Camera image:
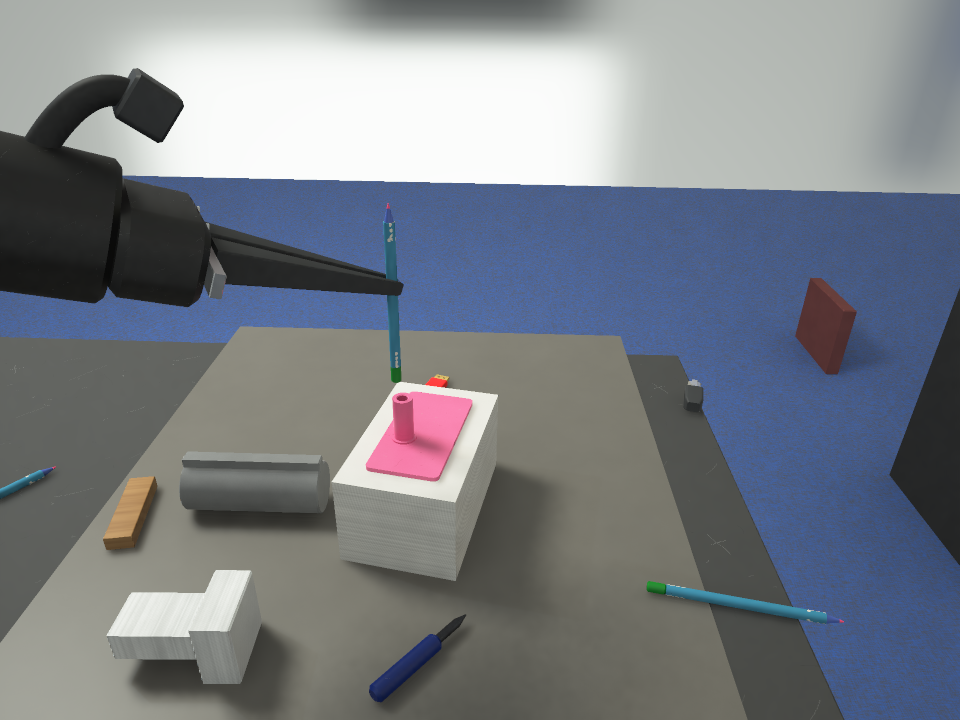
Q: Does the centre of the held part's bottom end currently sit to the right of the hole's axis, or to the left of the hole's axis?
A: Left

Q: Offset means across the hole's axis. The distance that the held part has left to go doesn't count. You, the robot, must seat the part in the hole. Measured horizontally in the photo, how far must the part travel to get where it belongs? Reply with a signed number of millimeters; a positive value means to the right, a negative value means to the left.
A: +3.5 mm

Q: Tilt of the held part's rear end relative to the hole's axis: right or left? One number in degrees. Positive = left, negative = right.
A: -0.2

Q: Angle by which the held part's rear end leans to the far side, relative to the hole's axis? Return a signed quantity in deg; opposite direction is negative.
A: -0.2

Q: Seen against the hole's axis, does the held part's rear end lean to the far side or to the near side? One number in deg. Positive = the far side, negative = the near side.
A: -0.2
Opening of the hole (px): (402, 397)
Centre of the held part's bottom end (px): (396, 381)
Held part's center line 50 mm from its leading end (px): (393, 315)
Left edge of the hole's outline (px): (397, 398)
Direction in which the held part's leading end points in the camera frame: [-0.02, 0.87, 0.49]
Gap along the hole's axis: 13.4 mm
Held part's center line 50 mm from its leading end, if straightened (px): (393, 314)
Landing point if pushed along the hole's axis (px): (397, 397)
